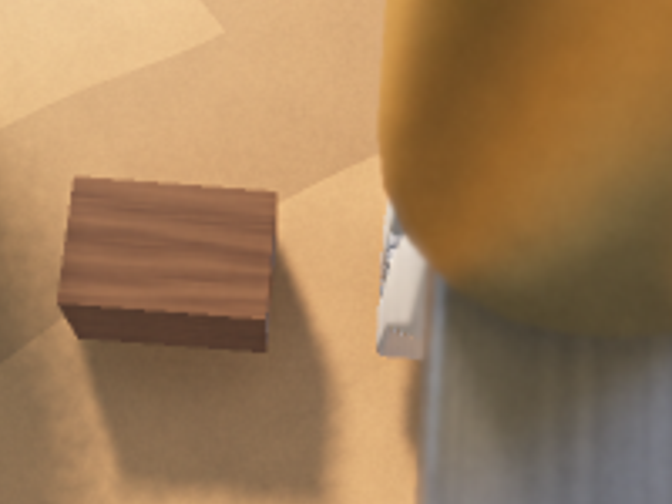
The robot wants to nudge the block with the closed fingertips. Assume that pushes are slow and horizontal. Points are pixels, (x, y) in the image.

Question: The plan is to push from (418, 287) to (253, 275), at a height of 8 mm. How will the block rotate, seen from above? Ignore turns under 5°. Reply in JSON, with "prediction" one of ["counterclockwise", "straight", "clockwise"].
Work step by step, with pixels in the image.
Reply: In the image, it goes mostly left.
The center of mass is at (173, 267).
The push's line passes through the center of mass.
Pushing left, through the center of mass, slides it with almost no turn.
Answer: {"prediction": "straight"}
